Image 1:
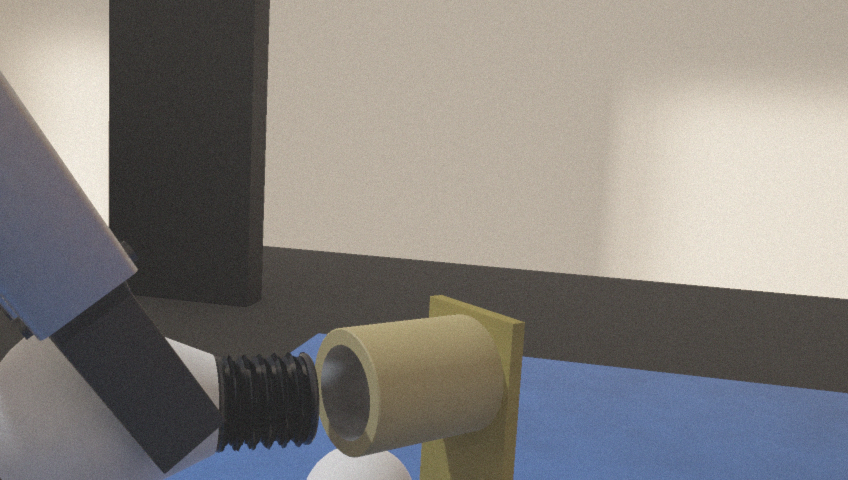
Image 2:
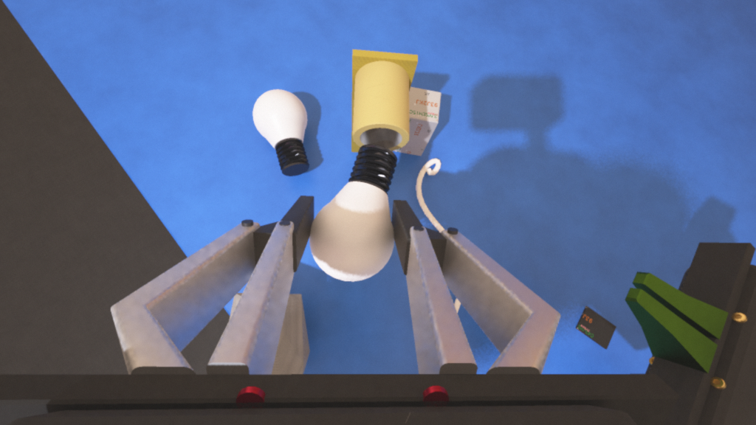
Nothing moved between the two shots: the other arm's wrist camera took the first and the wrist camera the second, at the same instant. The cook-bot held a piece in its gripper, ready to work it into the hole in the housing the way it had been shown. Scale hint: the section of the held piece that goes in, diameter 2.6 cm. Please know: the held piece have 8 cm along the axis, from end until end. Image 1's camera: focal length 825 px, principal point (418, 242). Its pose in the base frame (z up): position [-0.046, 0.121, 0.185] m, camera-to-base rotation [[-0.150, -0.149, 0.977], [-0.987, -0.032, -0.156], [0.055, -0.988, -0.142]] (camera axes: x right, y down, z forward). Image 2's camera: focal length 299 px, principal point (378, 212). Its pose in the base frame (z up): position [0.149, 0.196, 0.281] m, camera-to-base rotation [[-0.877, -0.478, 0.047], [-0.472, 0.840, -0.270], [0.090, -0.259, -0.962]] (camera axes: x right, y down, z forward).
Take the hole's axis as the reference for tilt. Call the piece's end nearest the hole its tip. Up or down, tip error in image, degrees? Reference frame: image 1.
Down 6°
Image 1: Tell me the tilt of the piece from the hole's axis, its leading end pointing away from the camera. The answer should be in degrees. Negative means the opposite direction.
-13
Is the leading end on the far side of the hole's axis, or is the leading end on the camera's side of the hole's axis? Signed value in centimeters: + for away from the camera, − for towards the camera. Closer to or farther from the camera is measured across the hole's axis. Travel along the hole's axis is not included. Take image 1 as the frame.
0.1
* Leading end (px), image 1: (308, 398)
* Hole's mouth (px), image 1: (344, 392)
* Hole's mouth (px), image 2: (380, 139)
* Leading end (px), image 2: (378, 154)
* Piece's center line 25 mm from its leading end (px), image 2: (367, 190)
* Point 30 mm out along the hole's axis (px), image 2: (380, 183)
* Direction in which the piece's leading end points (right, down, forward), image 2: [0.27, -0.92, 0.28]
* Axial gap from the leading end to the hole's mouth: 1.1 cm
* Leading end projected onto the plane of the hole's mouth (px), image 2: (378, 139)
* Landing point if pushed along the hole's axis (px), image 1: (341, 392)
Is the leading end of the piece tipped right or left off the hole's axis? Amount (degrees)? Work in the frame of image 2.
15 degrees right
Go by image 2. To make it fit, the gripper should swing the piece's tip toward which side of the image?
Left
